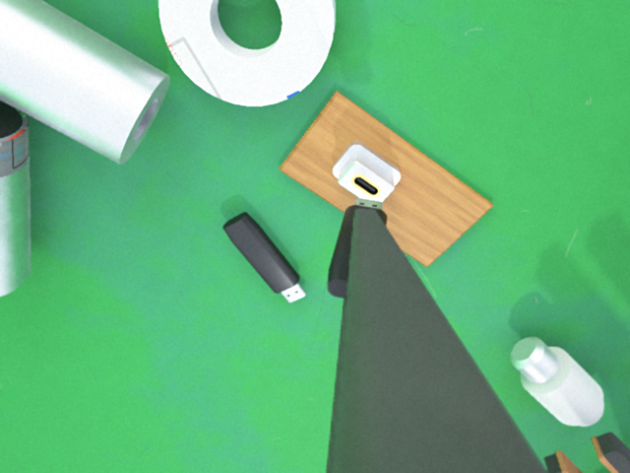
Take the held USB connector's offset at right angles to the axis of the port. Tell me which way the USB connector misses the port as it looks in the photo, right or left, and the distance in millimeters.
Right, 1.0 millimeters
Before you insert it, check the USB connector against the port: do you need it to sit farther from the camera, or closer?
Closer
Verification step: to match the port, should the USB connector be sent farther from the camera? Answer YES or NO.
NO
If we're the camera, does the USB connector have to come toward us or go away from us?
toward us
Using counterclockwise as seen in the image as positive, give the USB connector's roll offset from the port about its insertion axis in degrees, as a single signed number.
30
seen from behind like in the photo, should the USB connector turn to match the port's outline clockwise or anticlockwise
clockwise
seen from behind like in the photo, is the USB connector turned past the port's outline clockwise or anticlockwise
anticlockwise
